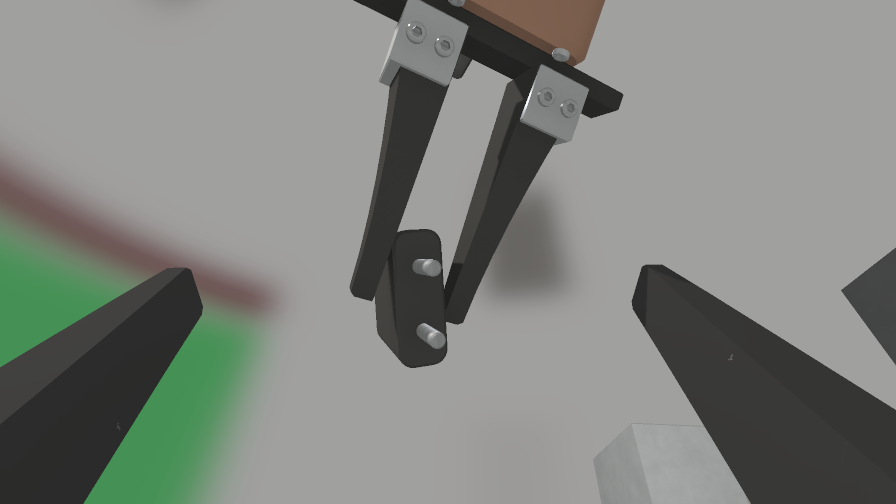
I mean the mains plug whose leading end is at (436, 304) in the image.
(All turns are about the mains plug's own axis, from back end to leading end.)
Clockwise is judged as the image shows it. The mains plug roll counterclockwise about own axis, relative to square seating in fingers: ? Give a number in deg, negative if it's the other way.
21
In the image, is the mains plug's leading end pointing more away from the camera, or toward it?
toward
